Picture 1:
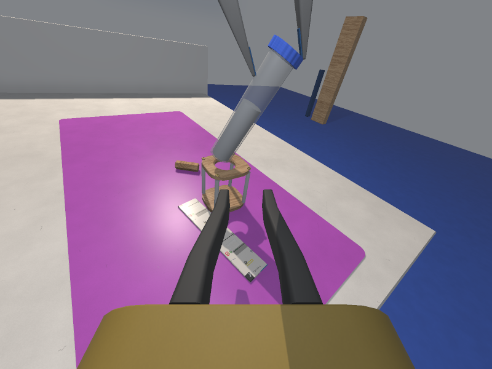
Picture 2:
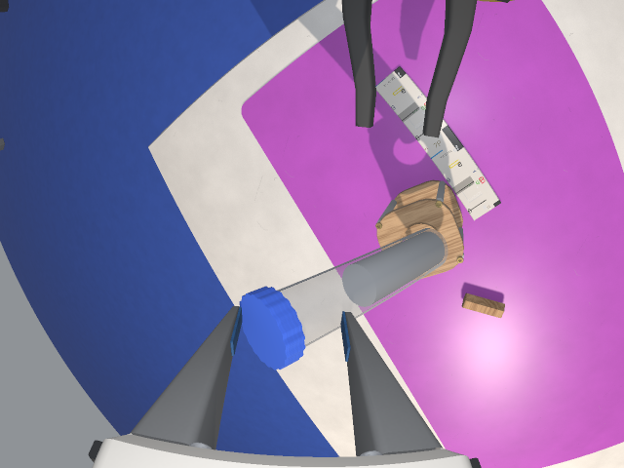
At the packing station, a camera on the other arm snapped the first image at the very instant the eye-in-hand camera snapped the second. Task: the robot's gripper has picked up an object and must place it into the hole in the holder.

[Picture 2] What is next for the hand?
Tilt the object's rear end 25° to the right, pivoting on its tip. Shift the object 6.5 mm to the left and 3.6 mm away from the viewer. Then push it straight in.
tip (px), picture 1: x=219, y=156
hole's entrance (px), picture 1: x=225, y=163
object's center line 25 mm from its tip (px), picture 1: x=230, y=139
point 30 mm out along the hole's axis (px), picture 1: x=226, y=140
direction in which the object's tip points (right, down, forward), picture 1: [-0.55, 0.67, 0.50]
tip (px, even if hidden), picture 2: x=430, y=247
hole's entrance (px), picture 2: x=421, y=243
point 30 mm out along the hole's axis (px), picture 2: x=415, y=264
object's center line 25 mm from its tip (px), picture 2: x=408, y=259
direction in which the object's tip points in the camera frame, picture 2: [0.75, -0.23, 0.62]
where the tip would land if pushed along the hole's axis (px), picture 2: x=432, y=241
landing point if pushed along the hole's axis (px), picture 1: x=219, y=164
